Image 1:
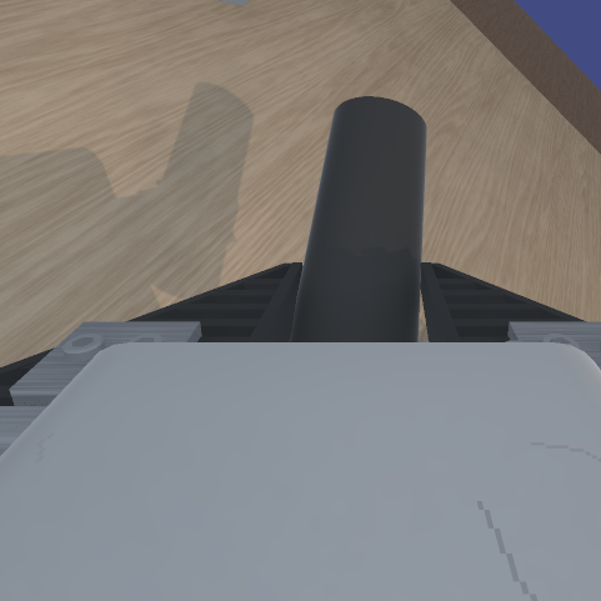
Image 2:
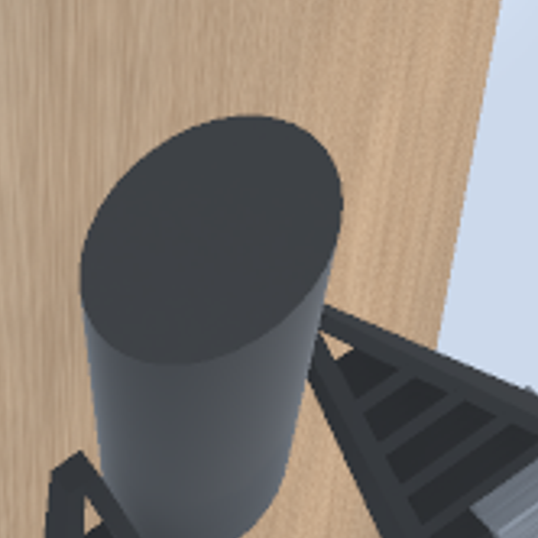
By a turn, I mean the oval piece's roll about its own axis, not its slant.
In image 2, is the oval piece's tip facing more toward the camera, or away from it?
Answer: Toward
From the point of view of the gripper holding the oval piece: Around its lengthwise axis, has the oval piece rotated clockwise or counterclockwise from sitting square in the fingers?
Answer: Clockwise
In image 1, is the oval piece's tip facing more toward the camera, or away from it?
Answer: Away
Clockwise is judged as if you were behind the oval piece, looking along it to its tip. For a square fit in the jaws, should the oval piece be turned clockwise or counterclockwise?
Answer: Counterclockwise
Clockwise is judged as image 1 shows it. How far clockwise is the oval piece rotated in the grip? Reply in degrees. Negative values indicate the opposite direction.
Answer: 13
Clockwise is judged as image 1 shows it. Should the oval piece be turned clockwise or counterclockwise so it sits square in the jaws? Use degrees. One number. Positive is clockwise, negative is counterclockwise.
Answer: -13
